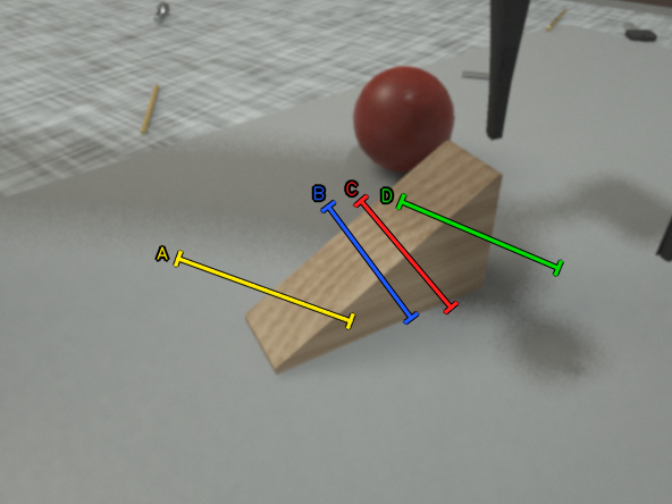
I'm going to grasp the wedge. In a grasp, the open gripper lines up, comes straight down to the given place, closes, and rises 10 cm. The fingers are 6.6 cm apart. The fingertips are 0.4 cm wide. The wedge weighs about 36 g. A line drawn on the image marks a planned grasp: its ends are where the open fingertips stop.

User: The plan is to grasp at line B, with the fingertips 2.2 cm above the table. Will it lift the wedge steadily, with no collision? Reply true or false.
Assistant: true
